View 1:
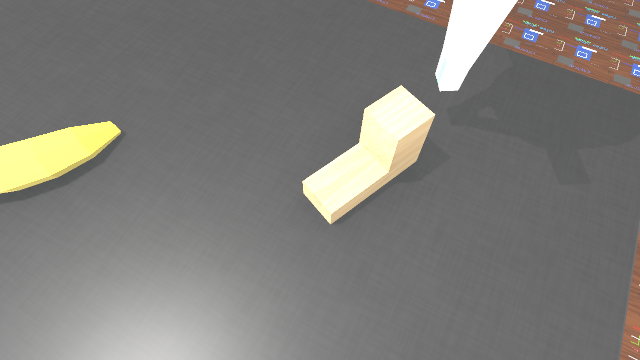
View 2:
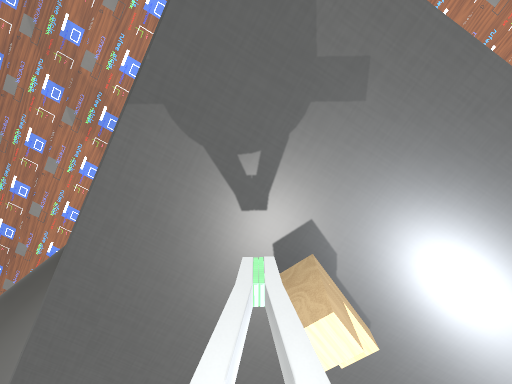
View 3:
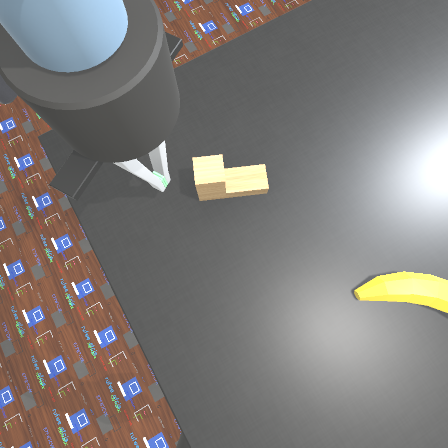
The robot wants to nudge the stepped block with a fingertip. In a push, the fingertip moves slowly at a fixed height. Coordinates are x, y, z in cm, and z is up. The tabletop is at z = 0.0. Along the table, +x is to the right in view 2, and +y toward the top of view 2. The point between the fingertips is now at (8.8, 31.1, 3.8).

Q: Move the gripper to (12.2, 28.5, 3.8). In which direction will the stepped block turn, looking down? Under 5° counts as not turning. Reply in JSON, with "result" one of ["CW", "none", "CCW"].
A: {"result": "CW"}

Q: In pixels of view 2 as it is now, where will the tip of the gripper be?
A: (327, 313)

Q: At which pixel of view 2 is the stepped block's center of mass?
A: (323, 315)

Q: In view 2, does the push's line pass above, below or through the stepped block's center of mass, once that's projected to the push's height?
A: Above it

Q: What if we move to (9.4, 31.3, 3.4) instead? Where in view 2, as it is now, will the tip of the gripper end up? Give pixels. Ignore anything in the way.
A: (270, 259)
